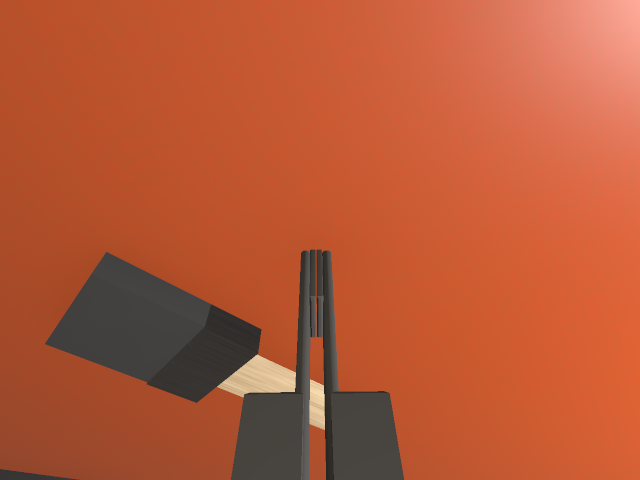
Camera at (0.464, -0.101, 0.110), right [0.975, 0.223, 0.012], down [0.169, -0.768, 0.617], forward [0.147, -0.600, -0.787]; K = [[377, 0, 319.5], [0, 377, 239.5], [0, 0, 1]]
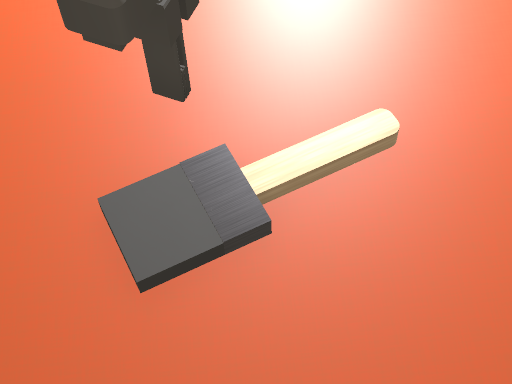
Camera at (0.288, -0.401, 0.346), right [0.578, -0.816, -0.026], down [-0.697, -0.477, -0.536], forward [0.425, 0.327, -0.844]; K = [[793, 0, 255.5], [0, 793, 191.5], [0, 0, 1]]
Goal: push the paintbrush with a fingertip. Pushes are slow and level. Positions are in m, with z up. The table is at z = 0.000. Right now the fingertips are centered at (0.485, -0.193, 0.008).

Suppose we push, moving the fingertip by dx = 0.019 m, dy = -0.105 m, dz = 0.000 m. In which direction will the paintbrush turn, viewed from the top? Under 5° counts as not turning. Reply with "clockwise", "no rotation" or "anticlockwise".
clockwise

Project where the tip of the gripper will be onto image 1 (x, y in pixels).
(308, 415)

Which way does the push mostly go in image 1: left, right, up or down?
down

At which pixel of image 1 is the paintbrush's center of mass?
(213, 360)

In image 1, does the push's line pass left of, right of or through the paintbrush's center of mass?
Right of it

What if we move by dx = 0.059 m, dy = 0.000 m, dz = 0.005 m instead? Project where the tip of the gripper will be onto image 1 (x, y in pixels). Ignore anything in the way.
(467, 303)

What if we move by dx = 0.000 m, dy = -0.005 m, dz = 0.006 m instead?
(313, 290)

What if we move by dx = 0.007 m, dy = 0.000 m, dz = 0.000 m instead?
(334, 272)

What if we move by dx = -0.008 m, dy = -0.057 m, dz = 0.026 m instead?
(266, 413)

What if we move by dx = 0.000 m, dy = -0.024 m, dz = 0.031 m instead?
(301, 384)
